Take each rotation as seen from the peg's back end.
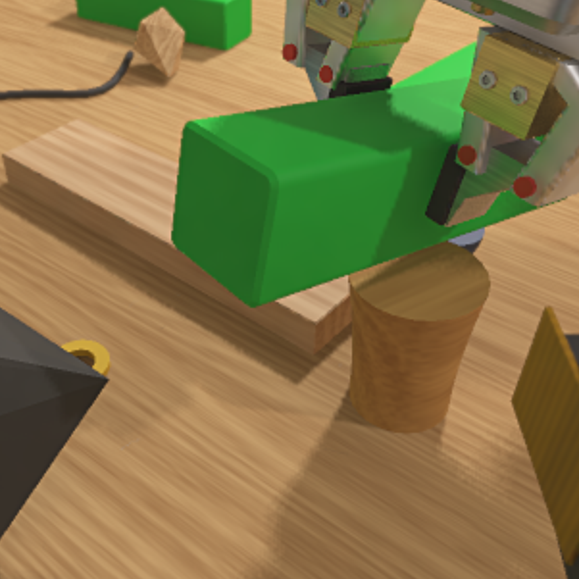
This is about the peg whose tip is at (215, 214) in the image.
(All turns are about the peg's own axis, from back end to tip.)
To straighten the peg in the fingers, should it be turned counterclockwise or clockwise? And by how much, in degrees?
counterclockwise, 4°
